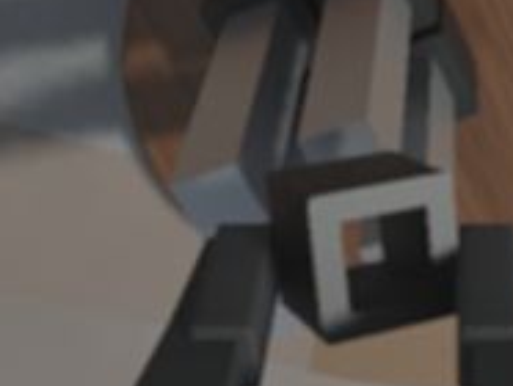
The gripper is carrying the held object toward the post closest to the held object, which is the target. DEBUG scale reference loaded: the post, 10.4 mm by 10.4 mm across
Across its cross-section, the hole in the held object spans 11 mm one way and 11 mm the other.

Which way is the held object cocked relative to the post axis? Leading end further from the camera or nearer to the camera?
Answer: further

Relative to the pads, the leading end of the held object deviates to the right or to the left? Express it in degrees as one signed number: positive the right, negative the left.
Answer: -25

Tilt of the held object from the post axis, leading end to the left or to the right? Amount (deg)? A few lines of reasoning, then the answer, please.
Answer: Leading end at (338, 227)
10 mm back along its center line: (366, 244)
If it were straight, that would be at (331, 276)
The difference has a component of 30.2 px to the right
At about 8.25 px/mm, that's 30.2 / 8.25 = 3.7 mm
Its rear end leans asin(3.7 / 10) = 22° that way, so its leading end points to the left
Answer: 22 degrees left

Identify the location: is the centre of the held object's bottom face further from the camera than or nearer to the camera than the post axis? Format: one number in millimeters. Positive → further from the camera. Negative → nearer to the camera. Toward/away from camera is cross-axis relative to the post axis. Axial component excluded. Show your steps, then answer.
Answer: Leading end at (338, 227), post at (348, 160)
Gap along the axis ≈ 13.8 mm
Pushed straight on, it lands at (346, 167)
Its miss has a component of 7.7 px further from the camera
Scale that way ≈ 6.04 px/mm
Offset = 7.7 / 6.04 = 1.3 mm
Answer: 1.3

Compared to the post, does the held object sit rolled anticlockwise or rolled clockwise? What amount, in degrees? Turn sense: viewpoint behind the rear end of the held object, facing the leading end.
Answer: 22 degrees clockwise

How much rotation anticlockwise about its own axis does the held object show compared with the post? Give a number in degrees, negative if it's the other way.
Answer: -22

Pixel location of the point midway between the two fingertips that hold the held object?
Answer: (368, 252)

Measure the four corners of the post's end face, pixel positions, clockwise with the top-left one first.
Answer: (297, 142), (367, 117), (398, 177), (330, 200)

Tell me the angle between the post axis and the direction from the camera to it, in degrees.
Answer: 34

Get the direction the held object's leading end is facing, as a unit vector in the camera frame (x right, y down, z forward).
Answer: [-0.43, -0.18, 0.88]

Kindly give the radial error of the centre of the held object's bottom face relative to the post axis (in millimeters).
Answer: 1.3
